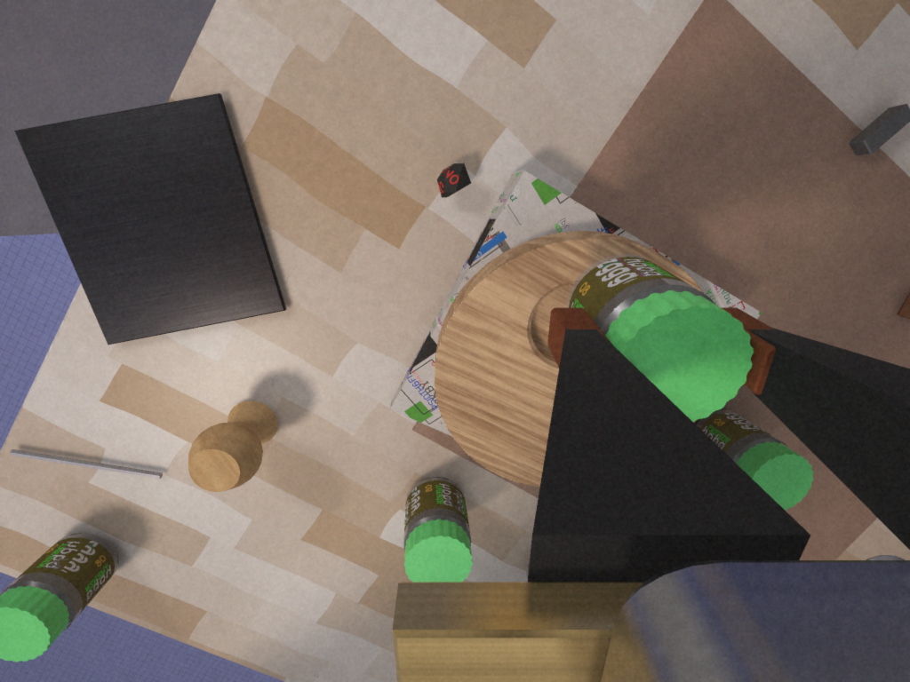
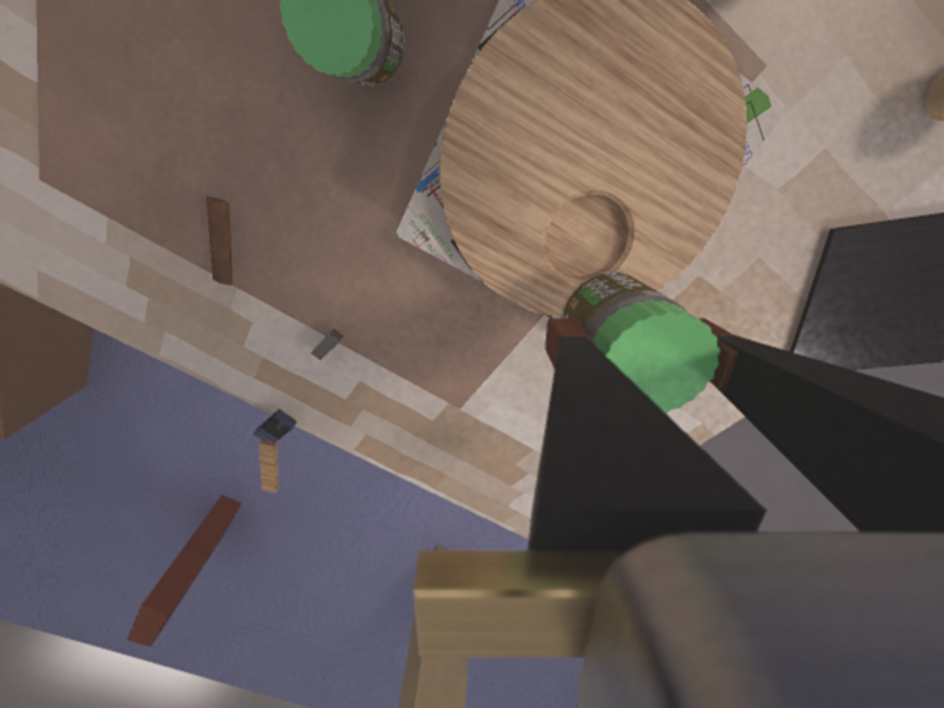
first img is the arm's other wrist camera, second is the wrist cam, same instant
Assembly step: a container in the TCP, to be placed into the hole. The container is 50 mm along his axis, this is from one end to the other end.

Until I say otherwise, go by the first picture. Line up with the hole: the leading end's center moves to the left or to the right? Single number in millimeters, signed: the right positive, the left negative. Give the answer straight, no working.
-1.9
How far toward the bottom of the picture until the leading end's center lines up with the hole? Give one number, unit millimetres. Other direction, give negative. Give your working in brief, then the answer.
Leading end at (614, 302), hole at (575, 327)
Gap along the axis ≈ 36.0 mm
Pushed straight in, it lands at (586, 274)
Its miss has a component of 52.8 px toward the top of the picture
Scale that way ≈ 2.16 px/mm
Offset = 52.8 / 2.16 = 24.4 mm
Final answer: 24.4
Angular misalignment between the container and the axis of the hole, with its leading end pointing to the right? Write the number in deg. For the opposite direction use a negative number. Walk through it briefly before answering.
Leading end at (614, 302)
50 mm back along its center line: (682, 369)
If it were straight, that would be at (682, 369)
The difference has a component of 0.0 px to the left
At about 4.01 px/mm, that's 0.0 / 4.01 = 0.0 mm
Its rear end leans asin(0.0 / 50) = 0° that way
Final answer: 0
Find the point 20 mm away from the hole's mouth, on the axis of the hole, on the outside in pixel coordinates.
(588, 345)
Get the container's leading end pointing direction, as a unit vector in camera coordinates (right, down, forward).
[0.00, -0.41, 0.91]
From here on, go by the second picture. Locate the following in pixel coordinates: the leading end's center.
(601, 312)
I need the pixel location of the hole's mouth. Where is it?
(588, 239)
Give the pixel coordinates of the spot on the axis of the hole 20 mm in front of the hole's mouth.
(602, 246)
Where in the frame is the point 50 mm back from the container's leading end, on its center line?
(659, 367)
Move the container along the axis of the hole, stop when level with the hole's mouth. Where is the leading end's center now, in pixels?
(577, 289)
